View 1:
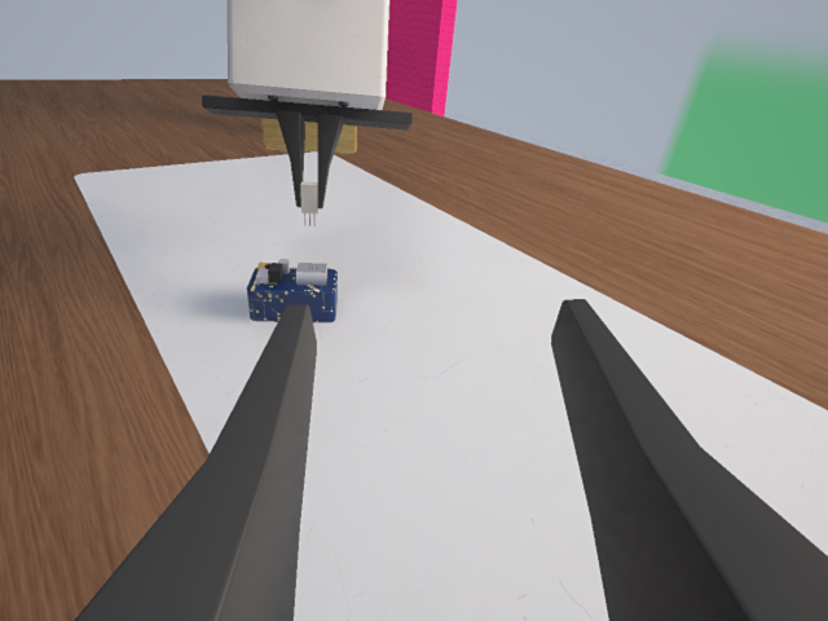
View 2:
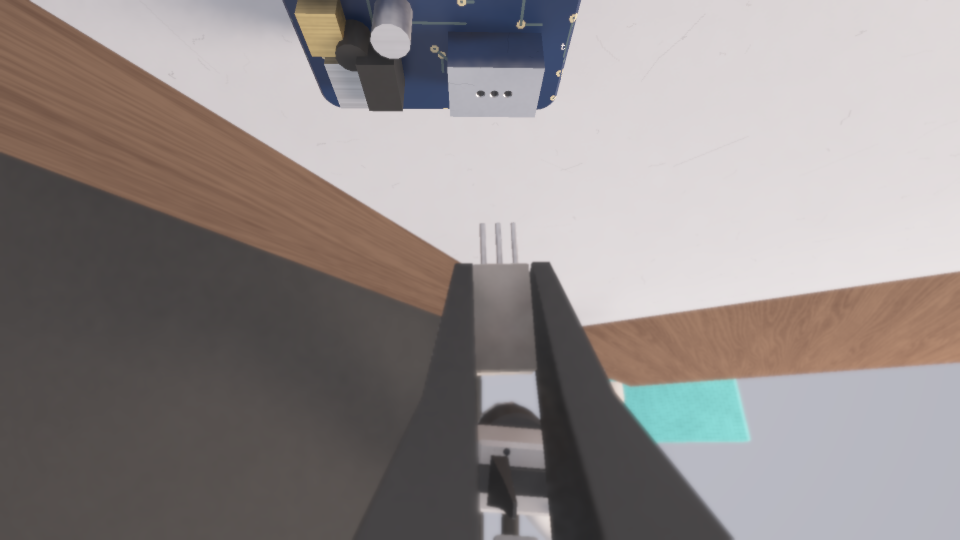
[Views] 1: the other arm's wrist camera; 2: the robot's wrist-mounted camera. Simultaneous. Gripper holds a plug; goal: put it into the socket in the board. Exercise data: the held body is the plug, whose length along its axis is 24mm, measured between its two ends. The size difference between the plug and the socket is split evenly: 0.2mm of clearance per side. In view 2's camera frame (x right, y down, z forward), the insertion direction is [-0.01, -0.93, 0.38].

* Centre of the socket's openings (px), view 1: (311, 267)
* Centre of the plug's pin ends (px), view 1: (310, 225)
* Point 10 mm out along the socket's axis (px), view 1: (311, 252)
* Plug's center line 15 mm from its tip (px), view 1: (309, 199)
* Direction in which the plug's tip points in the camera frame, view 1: [-0.10, 0.84, 0.54]
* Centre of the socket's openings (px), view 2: (494, 94)
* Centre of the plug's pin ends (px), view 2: (497, 223)
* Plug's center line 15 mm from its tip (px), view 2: (502, 311)
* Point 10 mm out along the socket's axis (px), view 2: (495, 137)
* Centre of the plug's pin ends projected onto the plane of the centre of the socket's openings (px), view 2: (493, 99)
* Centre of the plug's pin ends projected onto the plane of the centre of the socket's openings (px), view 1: (311, 268)
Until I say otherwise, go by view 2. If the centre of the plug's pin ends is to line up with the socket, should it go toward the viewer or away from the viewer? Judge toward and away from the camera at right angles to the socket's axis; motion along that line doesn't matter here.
Toward
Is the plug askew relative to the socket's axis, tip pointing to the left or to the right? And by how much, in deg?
Left, 1 degree
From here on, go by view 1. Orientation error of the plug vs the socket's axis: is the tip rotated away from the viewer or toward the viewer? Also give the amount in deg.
0 degrees
